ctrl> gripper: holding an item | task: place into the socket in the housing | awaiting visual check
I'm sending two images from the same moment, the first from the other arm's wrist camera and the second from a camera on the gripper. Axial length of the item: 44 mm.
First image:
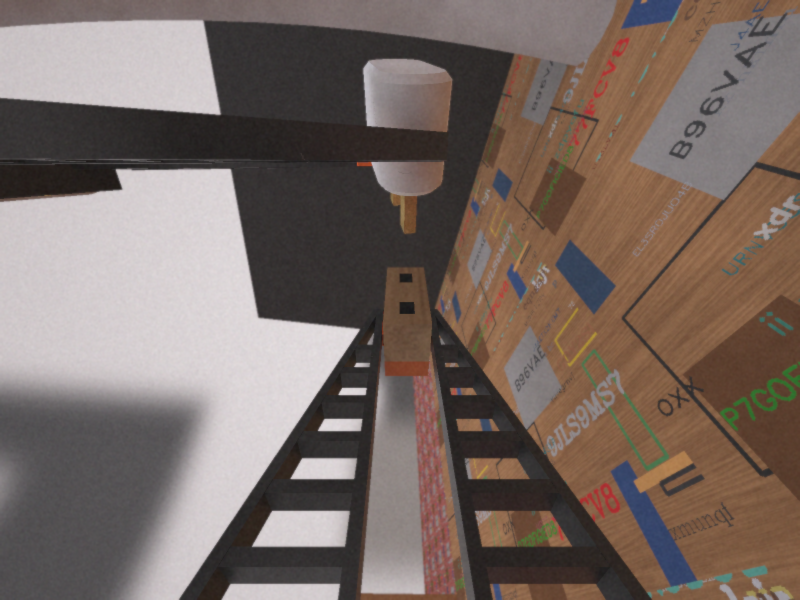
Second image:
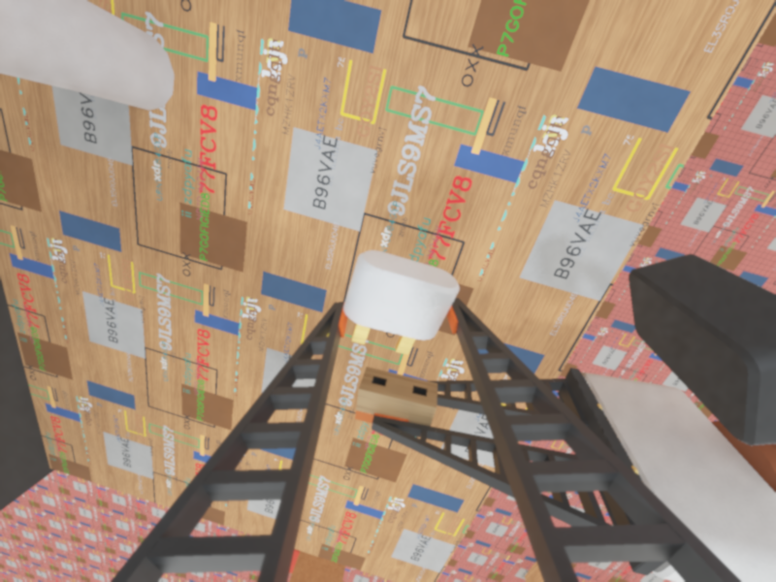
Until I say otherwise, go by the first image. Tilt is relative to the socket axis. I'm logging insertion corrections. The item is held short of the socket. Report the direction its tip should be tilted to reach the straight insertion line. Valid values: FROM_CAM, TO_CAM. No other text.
TO_CAM

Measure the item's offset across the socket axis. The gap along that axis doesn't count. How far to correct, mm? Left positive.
-2.0 mm

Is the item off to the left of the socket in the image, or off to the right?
It's off to the left.

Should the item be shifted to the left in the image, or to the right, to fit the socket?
It should be shifted to the right.

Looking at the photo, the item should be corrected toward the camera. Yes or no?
Yes

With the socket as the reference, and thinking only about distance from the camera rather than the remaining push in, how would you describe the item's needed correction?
Closer to the camera

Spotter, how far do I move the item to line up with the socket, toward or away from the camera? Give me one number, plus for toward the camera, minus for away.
+13.5 mm

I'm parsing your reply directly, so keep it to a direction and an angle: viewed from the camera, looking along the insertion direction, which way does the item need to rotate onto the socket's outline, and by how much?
clockwise 11°

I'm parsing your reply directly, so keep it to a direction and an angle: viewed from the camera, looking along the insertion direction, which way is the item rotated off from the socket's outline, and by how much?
counterclockwise 11°

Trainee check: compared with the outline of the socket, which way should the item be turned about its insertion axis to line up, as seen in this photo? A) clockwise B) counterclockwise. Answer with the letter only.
A
